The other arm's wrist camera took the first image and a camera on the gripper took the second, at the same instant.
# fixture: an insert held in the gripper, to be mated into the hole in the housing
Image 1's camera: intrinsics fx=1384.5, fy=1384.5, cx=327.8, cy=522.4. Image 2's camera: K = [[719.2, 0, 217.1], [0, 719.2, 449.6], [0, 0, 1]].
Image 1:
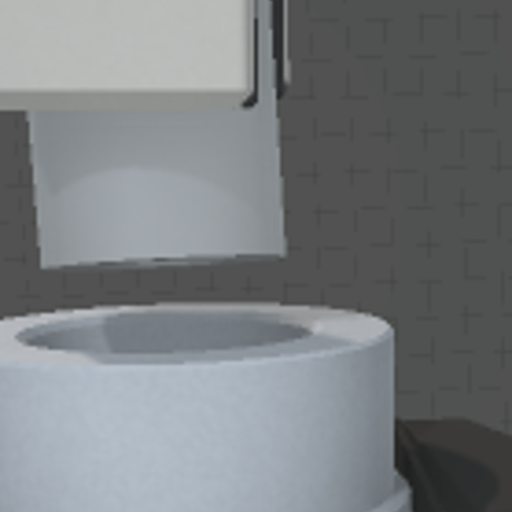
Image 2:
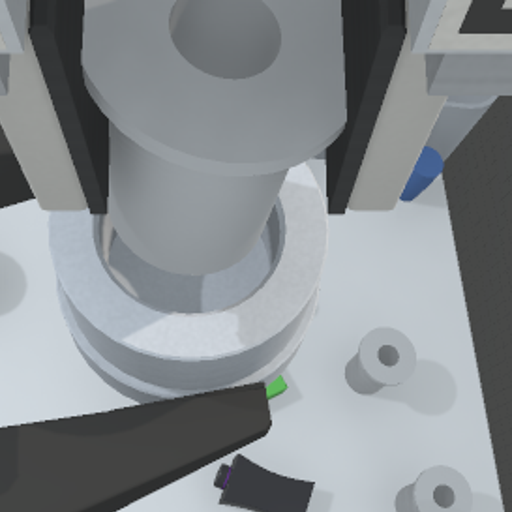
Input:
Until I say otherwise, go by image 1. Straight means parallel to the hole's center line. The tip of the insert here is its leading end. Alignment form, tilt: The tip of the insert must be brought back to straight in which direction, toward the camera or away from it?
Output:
The tip must be brought back 7° away from the camera.
